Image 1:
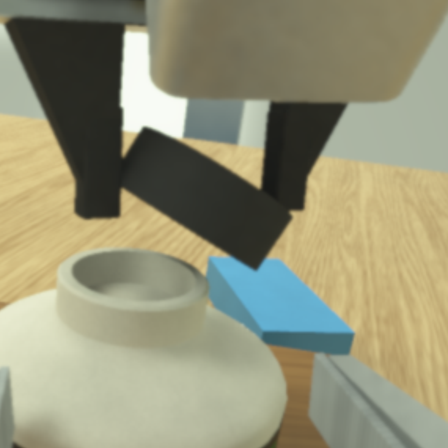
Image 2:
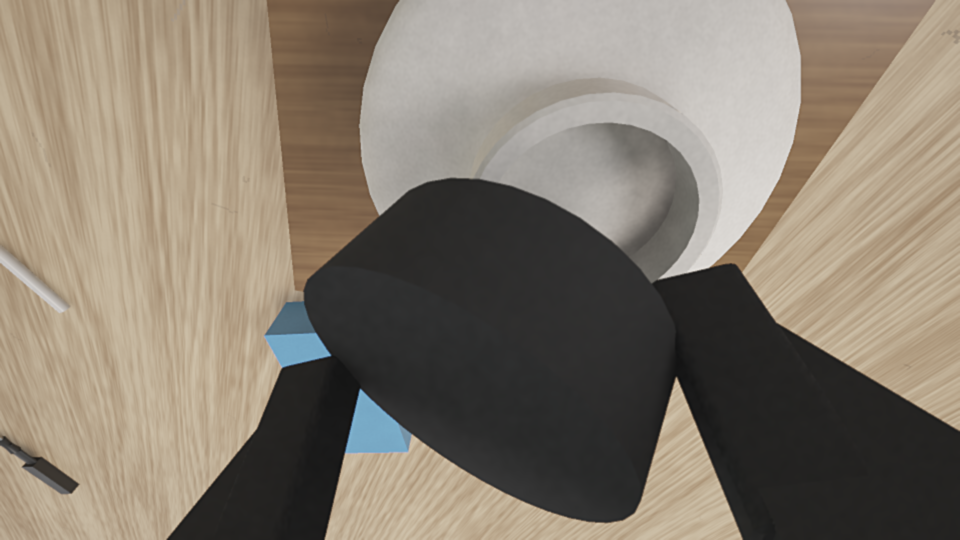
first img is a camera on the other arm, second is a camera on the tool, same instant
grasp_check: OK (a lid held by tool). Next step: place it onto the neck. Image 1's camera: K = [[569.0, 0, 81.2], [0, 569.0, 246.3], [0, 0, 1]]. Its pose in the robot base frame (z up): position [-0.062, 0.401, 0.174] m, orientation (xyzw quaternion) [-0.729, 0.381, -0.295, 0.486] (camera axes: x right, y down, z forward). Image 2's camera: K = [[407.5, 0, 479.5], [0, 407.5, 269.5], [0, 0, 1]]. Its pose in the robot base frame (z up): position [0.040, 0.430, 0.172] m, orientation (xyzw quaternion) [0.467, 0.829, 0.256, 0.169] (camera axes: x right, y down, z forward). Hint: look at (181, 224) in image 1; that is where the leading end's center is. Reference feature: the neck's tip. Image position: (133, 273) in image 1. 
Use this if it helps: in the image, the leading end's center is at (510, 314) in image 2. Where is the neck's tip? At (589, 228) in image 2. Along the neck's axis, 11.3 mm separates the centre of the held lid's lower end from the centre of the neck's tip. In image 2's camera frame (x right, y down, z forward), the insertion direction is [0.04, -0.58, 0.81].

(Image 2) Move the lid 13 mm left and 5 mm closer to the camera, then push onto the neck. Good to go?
Not yet. That move goes the wrong way. Swing the lid's tail end 30° right and 5° closer to the camera, pivoting on its leading end. Shift the lid 13 mm right and 5 mm closer to the camera. Then slide it straight on.
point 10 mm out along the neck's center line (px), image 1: (136, 236)
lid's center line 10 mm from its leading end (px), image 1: (202, 191)
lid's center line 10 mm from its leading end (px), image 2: (474, 369)
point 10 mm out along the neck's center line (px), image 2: (602, 265)
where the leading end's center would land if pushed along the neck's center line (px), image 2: (508, 268)
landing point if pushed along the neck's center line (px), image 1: (176, 264)
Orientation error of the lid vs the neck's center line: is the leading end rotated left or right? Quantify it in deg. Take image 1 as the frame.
26° left
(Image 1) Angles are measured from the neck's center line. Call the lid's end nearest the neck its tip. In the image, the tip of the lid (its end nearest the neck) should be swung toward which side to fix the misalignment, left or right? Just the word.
right
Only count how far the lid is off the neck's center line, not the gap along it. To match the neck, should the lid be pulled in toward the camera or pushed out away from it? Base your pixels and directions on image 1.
Pulled in
